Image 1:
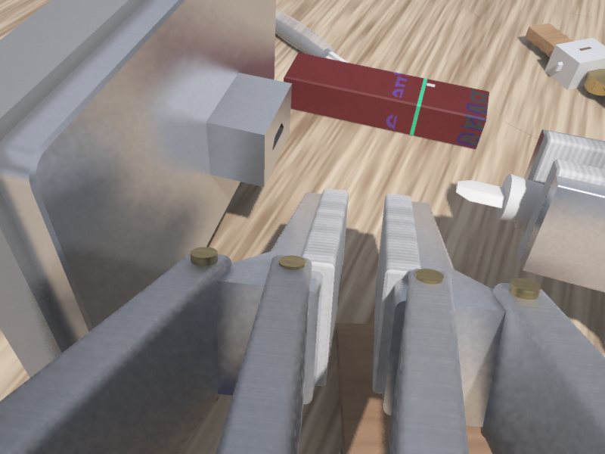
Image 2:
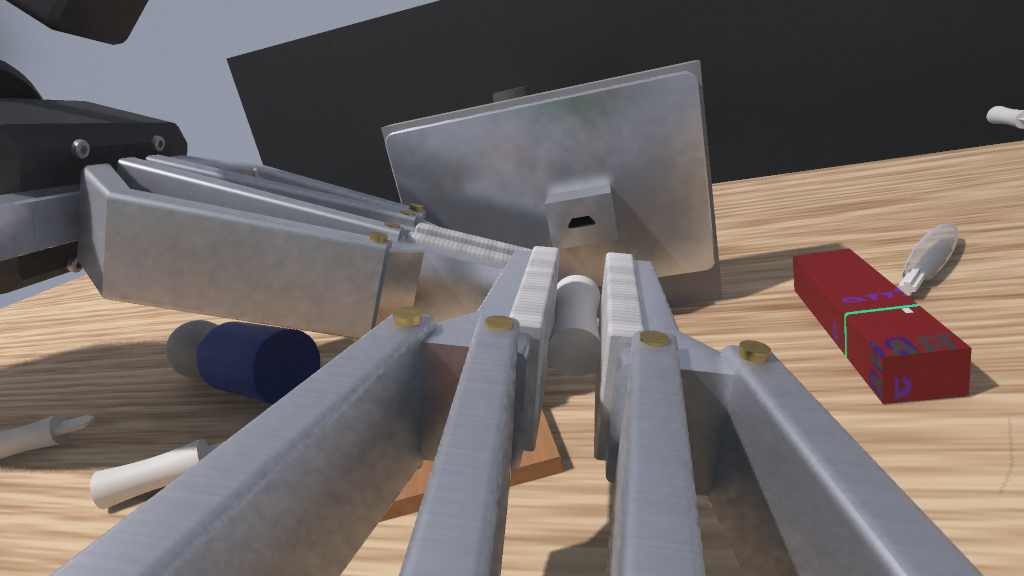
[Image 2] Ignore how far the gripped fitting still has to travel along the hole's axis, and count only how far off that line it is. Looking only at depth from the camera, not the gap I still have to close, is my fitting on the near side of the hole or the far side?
It's on the far side.

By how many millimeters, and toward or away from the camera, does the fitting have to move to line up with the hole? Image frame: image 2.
3.4 mm toward the camera.

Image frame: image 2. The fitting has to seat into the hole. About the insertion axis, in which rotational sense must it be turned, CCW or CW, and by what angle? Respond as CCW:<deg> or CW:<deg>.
CCW:14

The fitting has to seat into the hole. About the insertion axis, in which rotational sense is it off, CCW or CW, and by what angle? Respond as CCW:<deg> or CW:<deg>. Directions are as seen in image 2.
CW:14

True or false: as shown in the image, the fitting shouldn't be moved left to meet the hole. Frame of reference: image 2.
False
